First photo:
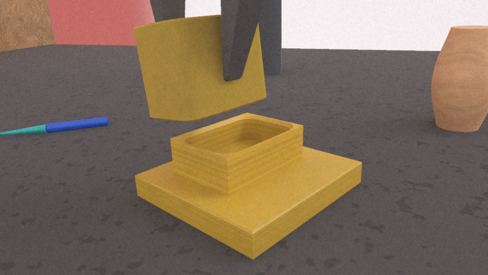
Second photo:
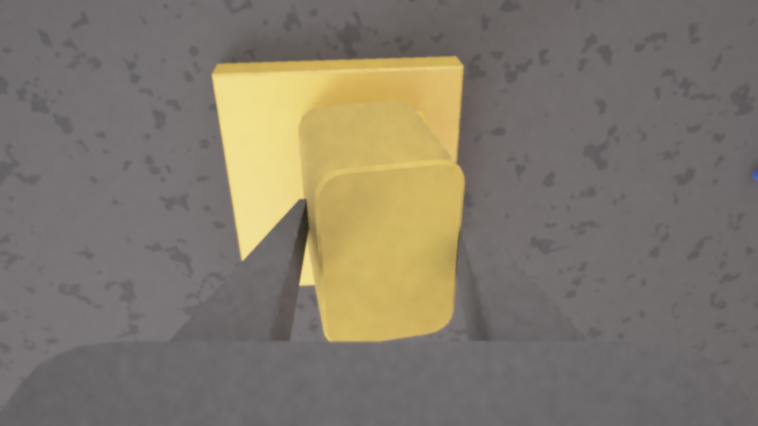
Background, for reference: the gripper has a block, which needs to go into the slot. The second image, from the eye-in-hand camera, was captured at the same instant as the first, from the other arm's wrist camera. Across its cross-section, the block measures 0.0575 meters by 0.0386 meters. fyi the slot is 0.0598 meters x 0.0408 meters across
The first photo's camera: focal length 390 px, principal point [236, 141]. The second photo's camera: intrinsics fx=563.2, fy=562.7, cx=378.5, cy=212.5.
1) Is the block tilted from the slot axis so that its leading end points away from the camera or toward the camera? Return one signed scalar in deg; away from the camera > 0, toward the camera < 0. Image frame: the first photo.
-5
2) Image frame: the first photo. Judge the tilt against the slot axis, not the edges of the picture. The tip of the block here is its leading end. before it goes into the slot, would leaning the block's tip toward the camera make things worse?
yes
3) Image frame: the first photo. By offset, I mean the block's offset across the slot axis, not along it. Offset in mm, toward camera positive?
19.6 mm
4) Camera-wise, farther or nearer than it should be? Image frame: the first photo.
Nearer
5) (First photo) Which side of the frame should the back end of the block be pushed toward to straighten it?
Right
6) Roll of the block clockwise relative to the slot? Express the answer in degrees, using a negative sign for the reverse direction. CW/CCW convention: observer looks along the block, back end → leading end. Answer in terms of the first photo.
0
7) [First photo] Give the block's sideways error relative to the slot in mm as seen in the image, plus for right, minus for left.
-15.2 mm
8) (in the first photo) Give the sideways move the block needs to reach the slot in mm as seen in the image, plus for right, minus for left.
+15.2 mm
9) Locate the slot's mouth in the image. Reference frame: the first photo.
[238, 131]
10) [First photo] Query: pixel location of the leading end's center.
[210, 107]
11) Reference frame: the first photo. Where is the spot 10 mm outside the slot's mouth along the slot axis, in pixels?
[237, 115]
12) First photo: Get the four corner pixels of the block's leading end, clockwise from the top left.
[147, 118], [224, 96], [269, 97], [191, 123]
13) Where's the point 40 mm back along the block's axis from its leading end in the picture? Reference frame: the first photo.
[198, 30]
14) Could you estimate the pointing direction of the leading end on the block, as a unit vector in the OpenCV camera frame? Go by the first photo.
[0.13, 0.95, 0.27]
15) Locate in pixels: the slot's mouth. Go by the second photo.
[367, 213]
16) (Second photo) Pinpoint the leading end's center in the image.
[360, 184]
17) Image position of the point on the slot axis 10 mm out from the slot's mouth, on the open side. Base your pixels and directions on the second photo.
[369, 227]
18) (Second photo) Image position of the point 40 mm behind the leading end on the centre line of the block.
[386, 250]
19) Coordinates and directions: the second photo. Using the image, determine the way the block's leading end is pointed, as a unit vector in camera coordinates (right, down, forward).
[-0.21, -0.50, 0.84]
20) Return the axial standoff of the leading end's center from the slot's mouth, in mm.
21.0 mm
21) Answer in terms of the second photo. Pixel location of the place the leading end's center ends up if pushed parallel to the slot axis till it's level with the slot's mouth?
[356, 157]
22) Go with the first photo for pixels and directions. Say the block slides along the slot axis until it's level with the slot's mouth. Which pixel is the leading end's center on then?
[212, 144]
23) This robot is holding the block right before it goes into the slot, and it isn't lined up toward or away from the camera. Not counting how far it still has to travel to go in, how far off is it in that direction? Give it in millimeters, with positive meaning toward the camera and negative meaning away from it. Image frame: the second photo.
+24.7 mm
